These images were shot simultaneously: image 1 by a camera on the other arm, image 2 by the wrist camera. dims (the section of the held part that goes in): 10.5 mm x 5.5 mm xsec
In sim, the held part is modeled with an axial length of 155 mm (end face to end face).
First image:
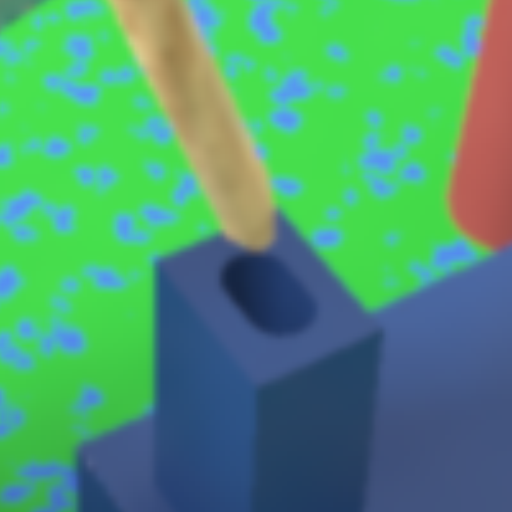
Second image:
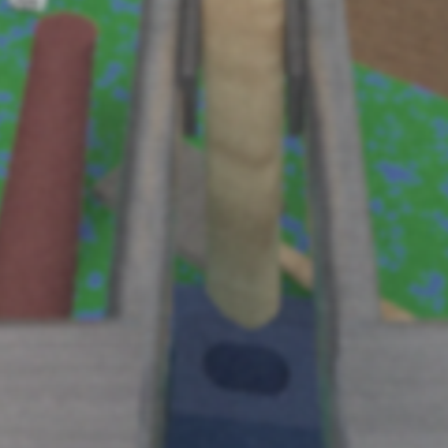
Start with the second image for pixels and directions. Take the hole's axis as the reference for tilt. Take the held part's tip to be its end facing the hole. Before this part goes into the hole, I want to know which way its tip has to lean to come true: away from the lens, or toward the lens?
Toward the lens
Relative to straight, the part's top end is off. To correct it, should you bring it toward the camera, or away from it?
away
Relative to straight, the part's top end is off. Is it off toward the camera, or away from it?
toward
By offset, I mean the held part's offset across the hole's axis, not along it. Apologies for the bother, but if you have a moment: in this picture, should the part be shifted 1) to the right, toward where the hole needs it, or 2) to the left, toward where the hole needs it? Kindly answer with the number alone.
1
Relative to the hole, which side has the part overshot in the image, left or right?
Left
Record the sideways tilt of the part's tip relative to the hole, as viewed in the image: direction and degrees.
Right, 6°
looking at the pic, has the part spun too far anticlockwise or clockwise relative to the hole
clockwise
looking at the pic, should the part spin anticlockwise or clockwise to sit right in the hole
anticlockwise
